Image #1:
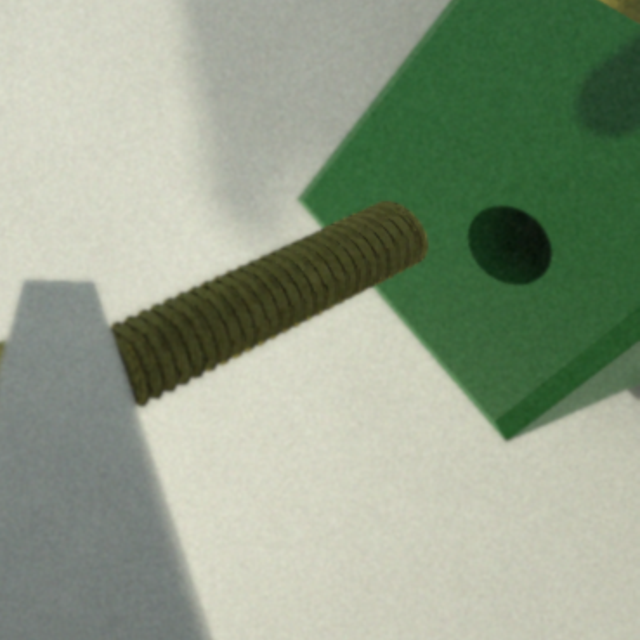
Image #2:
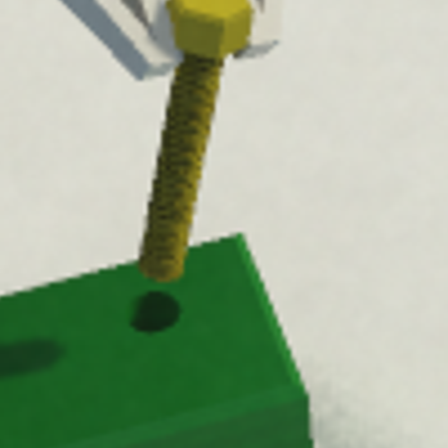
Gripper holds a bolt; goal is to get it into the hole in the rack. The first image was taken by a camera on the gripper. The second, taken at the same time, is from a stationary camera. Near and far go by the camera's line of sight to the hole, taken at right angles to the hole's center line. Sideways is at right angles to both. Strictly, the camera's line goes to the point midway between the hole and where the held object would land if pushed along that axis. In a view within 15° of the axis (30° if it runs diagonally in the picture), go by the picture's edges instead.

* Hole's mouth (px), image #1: [507, 244]
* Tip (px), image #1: [398, 232]
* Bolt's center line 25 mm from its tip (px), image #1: [174, 341]
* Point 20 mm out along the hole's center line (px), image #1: [375, 268]
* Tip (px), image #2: [159, 268]
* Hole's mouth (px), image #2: [152, 312]
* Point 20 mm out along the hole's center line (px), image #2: [140, 206]
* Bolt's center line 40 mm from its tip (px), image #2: [209, 14]
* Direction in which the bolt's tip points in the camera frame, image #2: [-0.22, 0.82, 0.54]
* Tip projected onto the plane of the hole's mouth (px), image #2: [166, 329]
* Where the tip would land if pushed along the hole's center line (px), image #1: [471, 222]
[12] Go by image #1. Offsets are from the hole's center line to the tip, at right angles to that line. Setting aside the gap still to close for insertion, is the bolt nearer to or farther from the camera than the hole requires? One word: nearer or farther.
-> farther
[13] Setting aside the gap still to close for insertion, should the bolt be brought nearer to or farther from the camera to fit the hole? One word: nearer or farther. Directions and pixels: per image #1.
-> nearer
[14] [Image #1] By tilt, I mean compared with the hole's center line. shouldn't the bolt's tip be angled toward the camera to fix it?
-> no
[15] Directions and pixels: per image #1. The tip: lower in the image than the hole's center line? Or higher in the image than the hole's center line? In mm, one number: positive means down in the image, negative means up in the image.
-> -2.5
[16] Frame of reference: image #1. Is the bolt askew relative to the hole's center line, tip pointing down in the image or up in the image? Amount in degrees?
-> Up, 12 deg
